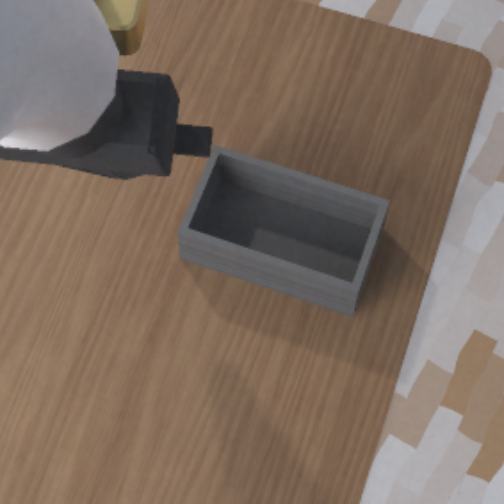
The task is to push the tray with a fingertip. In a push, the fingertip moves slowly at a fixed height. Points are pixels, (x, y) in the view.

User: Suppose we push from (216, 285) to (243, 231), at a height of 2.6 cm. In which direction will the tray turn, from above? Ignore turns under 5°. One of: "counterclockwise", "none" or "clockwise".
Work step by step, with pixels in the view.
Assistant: In the view, it goes mostly up.
The center of mass is at (282, 233). Projected to the push's height, it's at (283, 222).
The push's line passes left of the center of mass.
Pushing up, left of the center of mass, turns it clockwise.
Answer: clockwise
